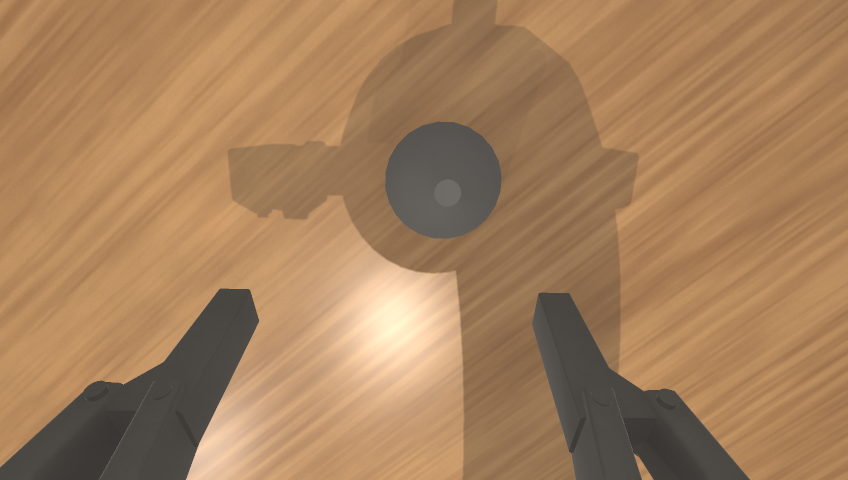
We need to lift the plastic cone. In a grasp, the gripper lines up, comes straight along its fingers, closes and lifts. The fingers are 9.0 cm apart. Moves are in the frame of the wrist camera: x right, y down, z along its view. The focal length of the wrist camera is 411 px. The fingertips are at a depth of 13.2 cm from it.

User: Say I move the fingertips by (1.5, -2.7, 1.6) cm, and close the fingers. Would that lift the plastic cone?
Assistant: No.
